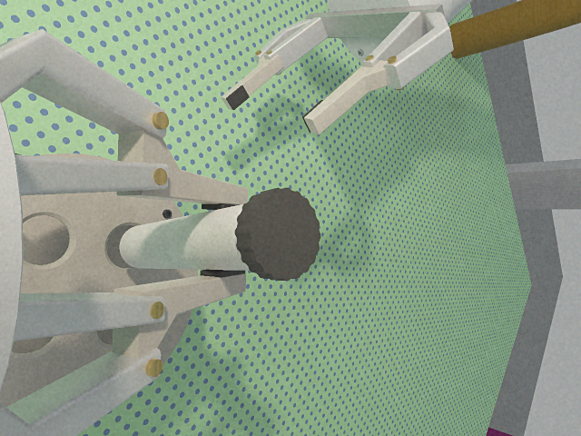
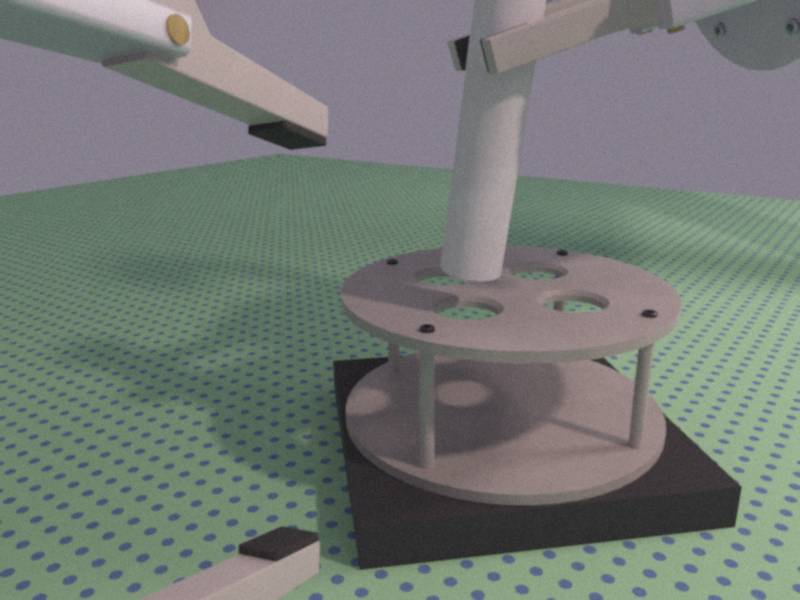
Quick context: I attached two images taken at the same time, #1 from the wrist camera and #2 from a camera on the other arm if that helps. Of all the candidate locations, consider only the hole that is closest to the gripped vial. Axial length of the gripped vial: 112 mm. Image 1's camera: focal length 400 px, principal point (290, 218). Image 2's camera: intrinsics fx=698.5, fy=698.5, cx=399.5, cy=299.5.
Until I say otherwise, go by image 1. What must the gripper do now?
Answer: Tilt the gripped vial's back end 5° toward the bottom of the picture and 6° to the far side, pivoting on its leading end. Move the gripped vial 1 mm toward the bottom of the picture and 1 mm to the far side. Then slide it straight in.
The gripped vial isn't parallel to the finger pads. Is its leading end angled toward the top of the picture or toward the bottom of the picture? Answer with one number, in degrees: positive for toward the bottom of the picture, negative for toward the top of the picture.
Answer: +5
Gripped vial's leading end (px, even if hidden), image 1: (140, 246)
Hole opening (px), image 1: (130, 247)
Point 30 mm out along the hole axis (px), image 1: (158, 250)
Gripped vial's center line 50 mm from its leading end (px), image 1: (186, 242)
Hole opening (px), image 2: (467, 307)
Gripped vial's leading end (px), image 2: (470, 272)
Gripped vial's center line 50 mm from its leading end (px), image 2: (491, 125)
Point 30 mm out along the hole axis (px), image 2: (468, 223)
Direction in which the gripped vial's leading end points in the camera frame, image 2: [-0.10, 0.92, 0.39]
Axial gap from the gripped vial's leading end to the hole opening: 13 mm
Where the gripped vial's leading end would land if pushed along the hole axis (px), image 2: (469, 307)
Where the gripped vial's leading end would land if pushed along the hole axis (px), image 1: (129, 245)
